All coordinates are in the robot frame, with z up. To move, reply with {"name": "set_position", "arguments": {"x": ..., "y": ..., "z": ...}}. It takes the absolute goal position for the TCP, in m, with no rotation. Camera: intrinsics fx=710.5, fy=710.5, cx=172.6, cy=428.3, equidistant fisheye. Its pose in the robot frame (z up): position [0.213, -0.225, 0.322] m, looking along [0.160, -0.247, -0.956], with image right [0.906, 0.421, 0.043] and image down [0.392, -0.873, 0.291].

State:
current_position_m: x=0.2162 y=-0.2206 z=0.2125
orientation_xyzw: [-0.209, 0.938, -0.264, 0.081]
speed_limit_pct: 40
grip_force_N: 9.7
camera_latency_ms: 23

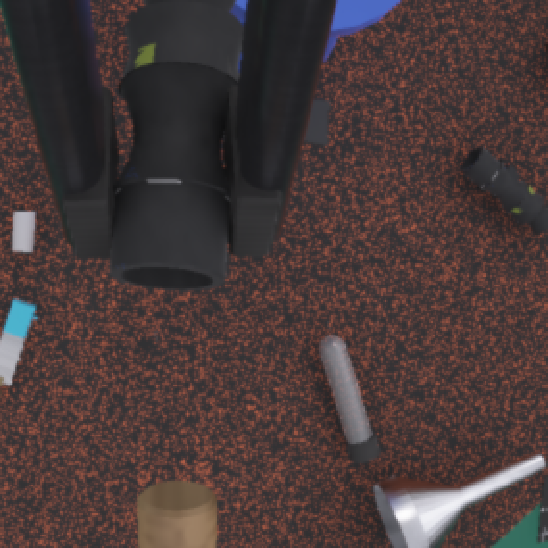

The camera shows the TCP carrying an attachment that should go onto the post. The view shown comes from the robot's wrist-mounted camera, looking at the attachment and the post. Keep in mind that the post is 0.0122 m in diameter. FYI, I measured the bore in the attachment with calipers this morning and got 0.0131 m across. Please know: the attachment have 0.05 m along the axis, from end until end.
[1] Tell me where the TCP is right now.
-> x=0.2162 y=-0.2206 z=0.2125
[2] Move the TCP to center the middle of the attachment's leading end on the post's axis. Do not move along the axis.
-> {"name": "set_position", "arguments": {"x": 0.2171, "y": -0.2203, "z": 0.2147}}
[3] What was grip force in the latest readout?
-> 9.7 N
